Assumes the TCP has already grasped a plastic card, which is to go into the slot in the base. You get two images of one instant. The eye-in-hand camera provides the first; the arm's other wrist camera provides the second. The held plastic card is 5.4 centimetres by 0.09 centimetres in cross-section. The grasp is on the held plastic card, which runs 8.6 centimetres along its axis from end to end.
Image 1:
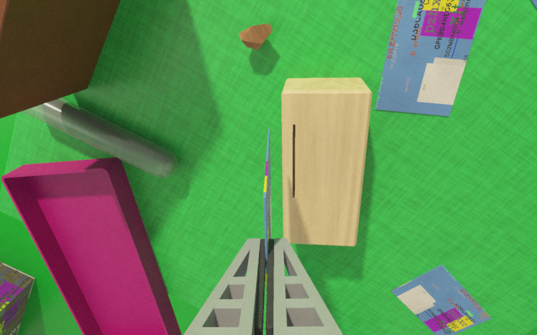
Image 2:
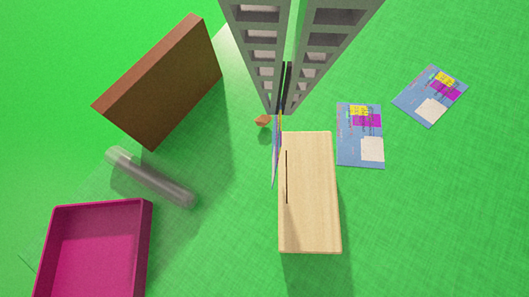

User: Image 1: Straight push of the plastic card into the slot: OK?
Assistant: No. Tilt the plastic card's tail end 5.0° left and 4.4° away from the camera, pivoting on its tip. Move the plastic card 14 mm right and 4 mm away from the camera. Then slide it straight in.
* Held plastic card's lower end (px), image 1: [270, 172]
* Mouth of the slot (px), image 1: [293, 162]
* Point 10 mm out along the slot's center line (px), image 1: [293, 169]
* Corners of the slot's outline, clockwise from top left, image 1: [292, 125], [295, 125], [294, 196], [292, 196]
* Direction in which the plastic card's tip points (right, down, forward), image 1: [0.01, -0.37, 0.93]
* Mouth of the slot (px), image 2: [286, 175]
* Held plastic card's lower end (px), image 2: [272, 160]
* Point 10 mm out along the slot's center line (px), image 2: [286, 172]
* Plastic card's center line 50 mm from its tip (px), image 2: [276, 133]
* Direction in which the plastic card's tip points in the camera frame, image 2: [-0.02, 0.44, 0.90]
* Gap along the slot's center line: 28 mm
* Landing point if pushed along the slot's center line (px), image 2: [273, 169]
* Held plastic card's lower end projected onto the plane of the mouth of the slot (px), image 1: [274, 154]
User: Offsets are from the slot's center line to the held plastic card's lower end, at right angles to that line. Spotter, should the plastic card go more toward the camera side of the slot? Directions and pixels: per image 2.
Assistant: Yes
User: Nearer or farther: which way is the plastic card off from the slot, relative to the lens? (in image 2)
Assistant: Farther
